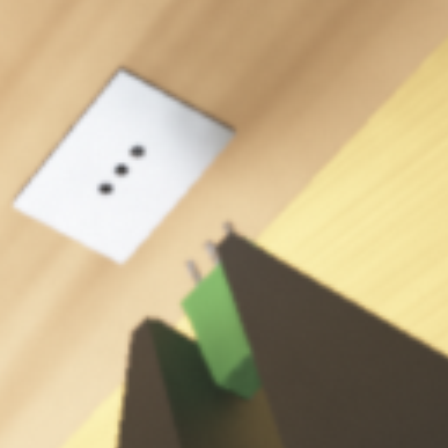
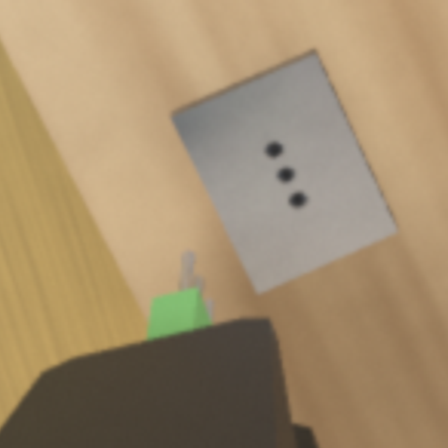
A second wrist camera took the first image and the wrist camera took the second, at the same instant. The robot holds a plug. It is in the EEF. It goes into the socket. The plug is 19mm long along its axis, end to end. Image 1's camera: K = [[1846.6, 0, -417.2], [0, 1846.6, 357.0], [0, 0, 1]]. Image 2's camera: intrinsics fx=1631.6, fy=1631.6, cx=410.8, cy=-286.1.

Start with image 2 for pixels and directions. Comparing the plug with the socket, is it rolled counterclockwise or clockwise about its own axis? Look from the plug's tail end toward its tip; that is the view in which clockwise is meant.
clockwise

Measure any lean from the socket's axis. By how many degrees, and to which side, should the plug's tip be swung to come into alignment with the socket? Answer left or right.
5.8 degrees, left

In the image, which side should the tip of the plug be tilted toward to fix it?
Left

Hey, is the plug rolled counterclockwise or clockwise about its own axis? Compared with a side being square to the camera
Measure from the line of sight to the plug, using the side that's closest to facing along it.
counterclockwise

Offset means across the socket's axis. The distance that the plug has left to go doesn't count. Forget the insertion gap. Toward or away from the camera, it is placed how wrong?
Too far away from the camera

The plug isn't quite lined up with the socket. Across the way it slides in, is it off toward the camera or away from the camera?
away
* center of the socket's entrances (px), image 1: [121, 170]
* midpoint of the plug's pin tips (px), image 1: [208, 244]
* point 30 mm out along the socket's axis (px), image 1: [130, 360]
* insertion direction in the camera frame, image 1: [0.20, -0.62, 0.76]
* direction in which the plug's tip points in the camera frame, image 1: [0.00, -0.59, 0.81]
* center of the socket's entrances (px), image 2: [286, 175]
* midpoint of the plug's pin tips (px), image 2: [198, 279]
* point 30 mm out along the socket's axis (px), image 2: [316, 401]
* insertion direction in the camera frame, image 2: [-0.14, -0.22, 0.97]
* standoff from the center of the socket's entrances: 7.4 mm
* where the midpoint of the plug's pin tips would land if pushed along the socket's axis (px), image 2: [197, 230]
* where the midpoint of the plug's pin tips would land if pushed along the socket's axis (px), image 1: [204, 201]
